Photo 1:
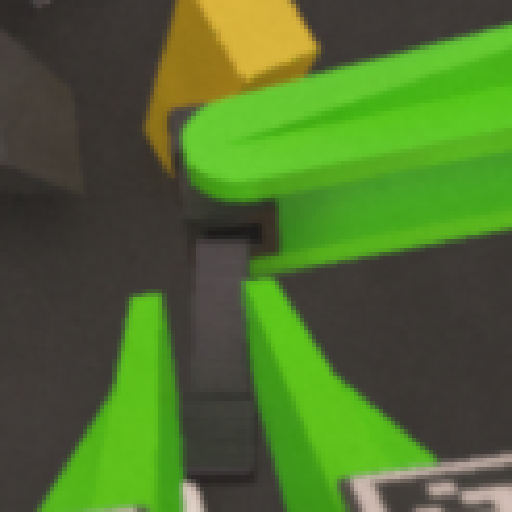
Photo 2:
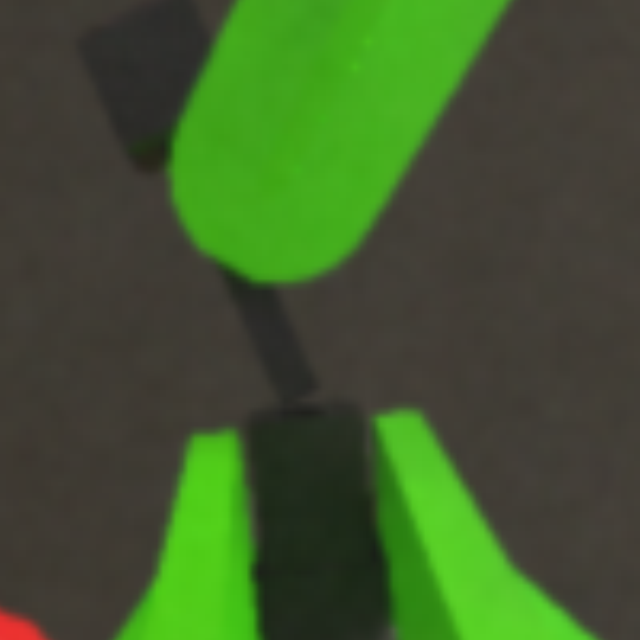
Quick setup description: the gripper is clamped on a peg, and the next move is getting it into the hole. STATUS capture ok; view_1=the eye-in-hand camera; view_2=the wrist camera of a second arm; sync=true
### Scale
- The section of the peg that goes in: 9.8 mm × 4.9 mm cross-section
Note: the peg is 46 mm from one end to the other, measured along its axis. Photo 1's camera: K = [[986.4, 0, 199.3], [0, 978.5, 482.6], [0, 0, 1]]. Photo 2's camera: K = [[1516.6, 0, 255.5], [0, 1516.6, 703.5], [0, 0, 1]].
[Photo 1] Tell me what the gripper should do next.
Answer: Swing the peg's rear end 8° right and 18° towards the camera, pivoting on its tip. Shift the peg 2.2 mm right. Then slide it straight in.
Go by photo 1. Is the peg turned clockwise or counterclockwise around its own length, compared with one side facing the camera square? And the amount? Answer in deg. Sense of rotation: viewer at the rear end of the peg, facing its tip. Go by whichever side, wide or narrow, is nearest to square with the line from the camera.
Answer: 4° counterclockwise
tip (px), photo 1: (223, 246)
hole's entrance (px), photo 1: (233, 238)
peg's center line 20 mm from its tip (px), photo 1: (220, 346)
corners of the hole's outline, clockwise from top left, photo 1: (205, 231), (259, 224), (261, 244), (207, 251)
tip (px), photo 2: (299, 395)
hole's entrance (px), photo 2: (303, 410)
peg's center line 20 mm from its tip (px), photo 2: (228, 235)
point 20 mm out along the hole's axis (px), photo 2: (284, 231)
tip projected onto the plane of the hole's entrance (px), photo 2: (301, 409)
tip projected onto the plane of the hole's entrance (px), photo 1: (222, 240)
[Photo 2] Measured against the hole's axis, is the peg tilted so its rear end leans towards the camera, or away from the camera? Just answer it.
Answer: away
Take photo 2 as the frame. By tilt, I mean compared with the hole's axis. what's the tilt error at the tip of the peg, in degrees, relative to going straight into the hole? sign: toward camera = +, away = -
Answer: +8°
